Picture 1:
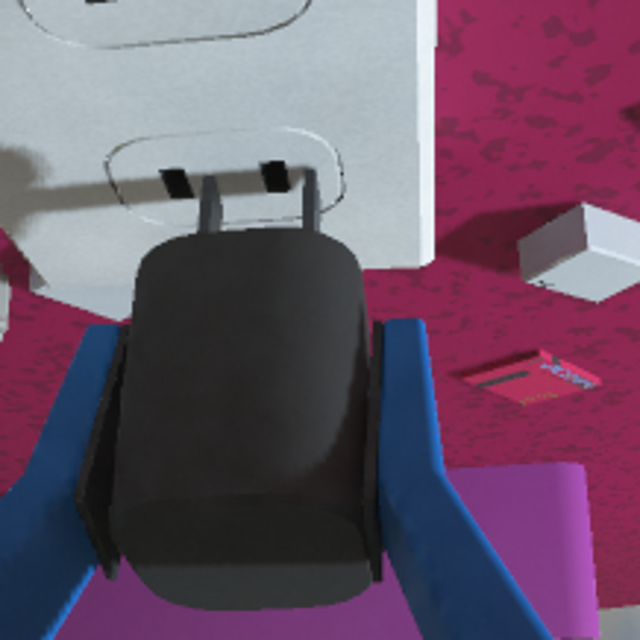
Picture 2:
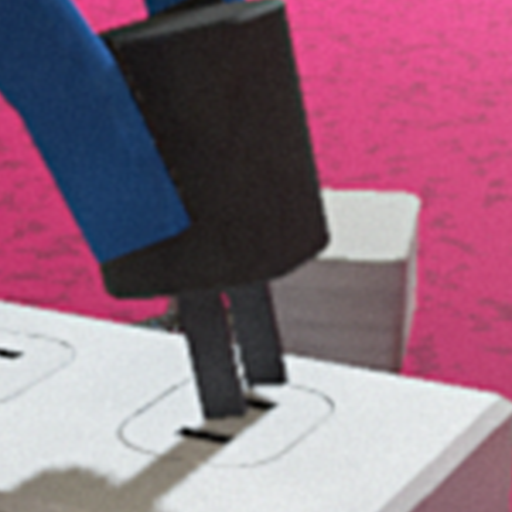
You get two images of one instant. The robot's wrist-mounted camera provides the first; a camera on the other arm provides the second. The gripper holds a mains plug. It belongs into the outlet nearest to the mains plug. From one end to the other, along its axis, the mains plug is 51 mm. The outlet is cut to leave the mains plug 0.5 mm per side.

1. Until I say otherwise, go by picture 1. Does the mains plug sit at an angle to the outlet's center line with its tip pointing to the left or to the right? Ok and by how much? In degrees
2 degrees right
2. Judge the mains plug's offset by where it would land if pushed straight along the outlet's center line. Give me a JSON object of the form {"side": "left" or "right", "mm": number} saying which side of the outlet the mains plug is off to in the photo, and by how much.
{"side": "right", "mm": 4.7}
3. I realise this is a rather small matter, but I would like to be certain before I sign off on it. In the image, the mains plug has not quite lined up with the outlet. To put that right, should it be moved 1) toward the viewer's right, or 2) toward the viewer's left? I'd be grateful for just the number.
2
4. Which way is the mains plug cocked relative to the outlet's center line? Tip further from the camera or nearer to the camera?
Further
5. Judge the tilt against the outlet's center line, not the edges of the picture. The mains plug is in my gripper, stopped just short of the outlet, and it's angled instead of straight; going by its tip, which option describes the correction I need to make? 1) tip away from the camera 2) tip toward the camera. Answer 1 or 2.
2
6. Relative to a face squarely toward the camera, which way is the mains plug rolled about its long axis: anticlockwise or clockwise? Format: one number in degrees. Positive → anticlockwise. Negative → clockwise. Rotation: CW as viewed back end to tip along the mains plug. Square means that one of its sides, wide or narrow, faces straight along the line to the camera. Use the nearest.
11
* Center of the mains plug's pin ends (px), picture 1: (262, 186)
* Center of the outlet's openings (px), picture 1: (226, 180)
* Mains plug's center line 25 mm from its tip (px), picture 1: (254, 349)
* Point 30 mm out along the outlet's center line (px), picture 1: (221, 406)
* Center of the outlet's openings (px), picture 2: (227, 418)
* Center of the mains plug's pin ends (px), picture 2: (247, 402)
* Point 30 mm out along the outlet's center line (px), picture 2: (227, 201)
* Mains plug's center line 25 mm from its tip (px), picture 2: (209, 222)
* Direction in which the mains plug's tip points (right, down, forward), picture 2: [0.22, 0.92, 0.31]
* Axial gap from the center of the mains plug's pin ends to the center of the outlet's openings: 0.0008 m
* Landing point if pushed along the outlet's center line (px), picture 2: (247, 407)
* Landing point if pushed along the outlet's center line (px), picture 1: (262, 180)
